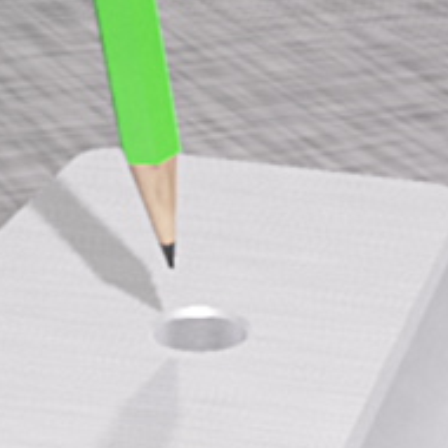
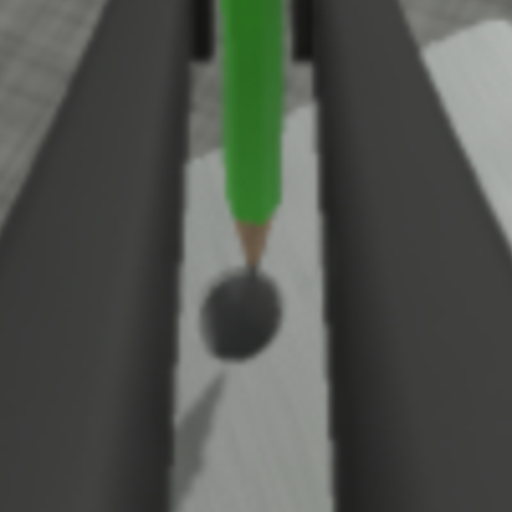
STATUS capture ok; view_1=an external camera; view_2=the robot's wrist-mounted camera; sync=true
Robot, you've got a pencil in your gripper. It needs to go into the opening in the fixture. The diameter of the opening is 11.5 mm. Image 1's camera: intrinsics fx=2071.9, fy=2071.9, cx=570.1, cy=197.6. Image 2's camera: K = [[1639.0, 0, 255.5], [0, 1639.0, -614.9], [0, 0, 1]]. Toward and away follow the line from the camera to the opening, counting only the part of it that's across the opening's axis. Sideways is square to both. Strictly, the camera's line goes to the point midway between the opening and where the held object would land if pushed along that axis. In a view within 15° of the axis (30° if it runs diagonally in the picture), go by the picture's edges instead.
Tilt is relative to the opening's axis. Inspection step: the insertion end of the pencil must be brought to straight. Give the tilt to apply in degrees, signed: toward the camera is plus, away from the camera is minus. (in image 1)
11.3°

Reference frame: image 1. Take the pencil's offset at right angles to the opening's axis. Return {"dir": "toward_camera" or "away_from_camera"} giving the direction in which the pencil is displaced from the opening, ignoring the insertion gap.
{"dir": "toward_camera"}

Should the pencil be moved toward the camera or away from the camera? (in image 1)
away from the camera

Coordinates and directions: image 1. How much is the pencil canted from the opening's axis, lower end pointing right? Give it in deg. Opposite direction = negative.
8.4

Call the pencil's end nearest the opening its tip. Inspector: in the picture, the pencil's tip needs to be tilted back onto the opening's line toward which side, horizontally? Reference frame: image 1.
Left

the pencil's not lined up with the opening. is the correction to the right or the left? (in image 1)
to the right

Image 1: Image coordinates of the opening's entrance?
(200, 329)

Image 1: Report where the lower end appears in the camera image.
(171, 267)

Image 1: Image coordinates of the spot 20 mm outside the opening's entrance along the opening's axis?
(201, 179)

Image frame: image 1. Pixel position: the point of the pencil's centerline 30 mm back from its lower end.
(132, 51)

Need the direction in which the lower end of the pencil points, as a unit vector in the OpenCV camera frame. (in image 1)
[0.04, 0.83, 0.55]

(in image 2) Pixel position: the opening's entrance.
(237, 314)

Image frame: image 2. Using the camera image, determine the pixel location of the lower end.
(253, 275)

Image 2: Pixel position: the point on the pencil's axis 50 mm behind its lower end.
(252, 25)

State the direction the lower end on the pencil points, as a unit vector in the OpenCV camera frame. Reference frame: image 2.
[0.00, 0.85, 0.52]

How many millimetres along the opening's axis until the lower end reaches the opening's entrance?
9.8 mm

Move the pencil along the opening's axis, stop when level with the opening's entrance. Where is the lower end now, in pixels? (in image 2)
(271, 316)

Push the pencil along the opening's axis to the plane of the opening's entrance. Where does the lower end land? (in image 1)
(171, 340)

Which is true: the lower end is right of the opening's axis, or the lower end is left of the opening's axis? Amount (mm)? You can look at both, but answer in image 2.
right, 3.9 mm

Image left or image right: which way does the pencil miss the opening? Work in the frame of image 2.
Image right
